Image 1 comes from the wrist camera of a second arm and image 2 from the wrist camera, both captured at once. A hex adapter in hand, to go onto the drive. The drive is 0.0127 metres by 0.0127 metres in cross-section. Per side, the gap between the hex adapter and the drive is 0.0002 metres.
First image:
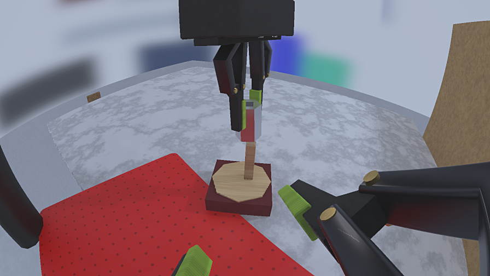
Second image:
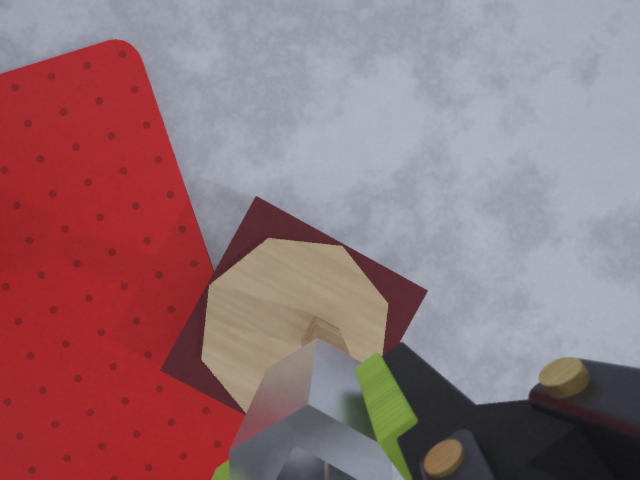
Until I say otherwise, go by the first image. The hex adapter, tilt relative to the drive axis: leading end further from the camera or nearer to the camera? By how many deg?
further, 3 degrees

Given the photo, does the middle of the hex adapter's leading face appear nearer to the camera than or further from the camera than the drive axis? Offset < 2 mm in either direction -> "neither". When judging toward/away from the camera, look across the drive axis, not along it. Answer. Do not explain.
neither

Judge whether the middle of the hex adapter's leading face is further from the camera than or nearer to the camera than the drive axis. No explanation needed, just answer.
nearer

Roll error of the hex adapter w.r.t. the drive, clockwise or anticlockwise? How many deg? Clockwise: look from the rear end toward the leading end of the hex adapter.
0 degrees

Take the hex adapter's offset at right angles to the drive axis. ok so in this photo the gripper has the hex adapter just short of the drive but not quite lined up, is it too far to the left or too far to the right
too far to the left

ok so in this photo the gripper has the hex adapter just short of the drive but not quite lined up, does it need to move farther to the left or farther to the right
farther to the right

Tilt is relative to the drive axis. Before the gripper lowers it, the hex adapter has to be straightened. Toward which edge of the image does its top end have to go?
Right
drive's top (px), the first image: (251, 142)
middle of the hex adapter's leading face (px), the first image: (248, 135)
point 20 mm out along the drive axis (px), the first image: (252, 128)
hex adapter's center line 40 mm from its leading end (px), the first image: (247, 105)
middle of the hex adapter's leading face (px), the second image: (319, 396)
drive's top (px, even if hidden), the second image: (331, 384)
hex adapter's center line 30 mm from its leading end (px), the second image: (314, 458)
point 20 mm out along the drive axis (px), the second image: (338, 415)
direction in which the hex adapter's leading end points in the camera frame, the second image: [0.05, -0.03, 1.00]
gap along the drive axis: 10.2 mm
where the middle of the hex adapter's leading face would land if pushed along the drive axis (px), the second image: (317, 382)
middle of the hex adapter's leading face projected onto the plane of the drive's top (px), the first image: (247, 142)
